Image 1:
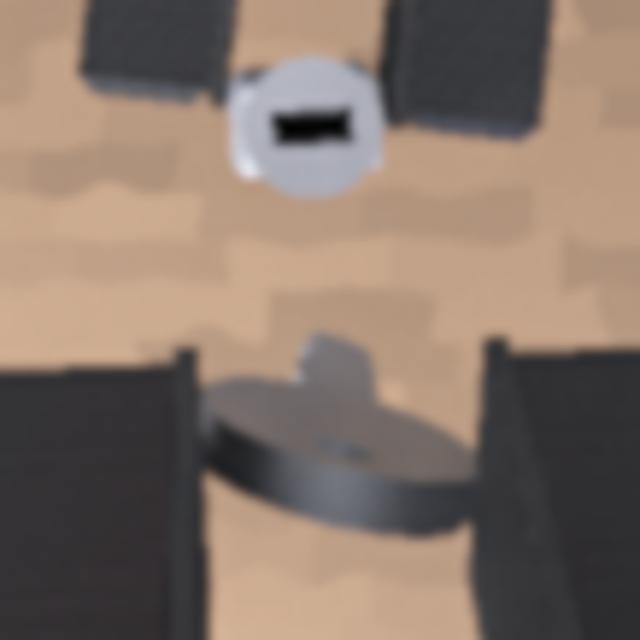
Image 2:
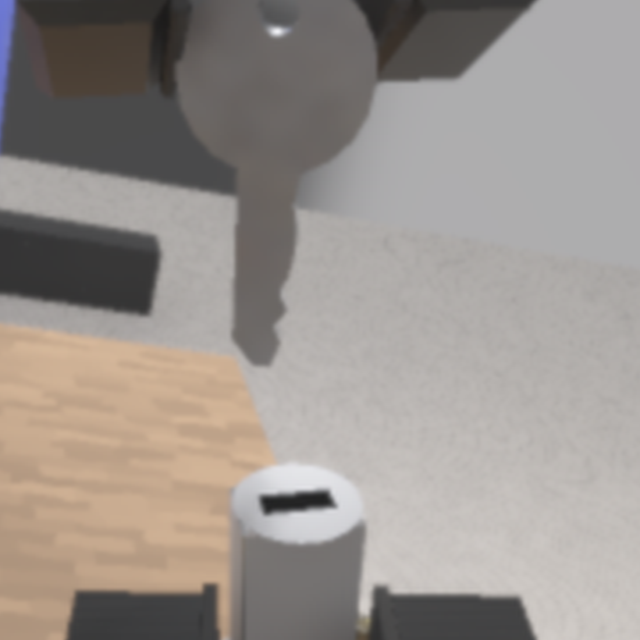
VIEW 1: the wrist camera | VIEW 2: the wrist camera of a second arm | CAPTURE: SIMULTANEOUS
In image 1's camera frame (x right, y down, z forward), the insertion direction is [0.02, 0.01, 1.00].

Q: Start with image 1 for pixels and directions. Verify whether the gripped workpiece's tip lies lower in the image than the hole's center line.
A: Yes
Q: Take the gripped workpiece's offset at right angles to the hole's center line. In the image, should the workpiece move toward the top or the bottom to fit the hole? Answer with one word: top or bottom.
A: top
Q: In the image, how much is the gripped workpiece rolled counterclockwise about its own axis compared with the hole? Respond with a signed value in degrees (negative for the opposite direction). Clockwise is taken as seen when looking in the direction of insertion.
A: -17
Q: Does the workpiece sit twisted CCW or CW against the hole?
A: It sits twisted 17° CW.
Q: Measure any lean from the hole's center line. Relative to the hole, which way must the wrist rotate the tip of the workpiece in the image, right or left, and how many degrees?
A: Left, 2 degrees
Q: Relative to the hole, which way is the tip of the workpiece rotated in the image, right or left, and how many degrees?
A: Right, 2 degrees
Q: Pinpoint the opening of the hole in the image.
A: [312, 127]
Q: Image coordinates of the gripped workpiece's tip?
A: [326, 349]
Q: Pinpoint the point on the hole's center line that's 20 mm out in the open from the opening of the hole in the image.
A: [322, 137]
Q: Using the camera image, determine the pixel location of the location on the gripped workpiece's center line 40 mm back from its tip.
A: [337, 492]
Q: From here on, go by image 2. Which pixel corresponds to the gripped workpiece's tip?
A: [262, 361]
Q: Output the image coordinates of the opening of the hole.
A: [297, 502]
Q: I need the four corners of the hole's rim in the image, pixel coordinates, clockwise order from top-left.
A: [257, 495], [329, 488], [337, 508], [263, 515]
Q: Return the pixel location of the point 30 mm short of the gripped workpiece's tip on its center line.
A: [276, 86]
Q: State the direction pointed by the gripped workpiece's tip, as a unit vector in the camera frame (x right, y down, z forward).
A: [-0.02, 0.89, 0.46]
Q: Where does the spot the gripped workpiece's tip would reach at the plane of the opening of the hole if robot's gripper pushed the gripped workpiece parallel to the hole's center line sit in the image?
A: [261, 403]
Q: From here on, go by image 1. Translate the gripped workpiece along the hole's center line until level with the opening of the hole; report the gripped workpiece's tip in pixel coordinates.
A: [323, 338]
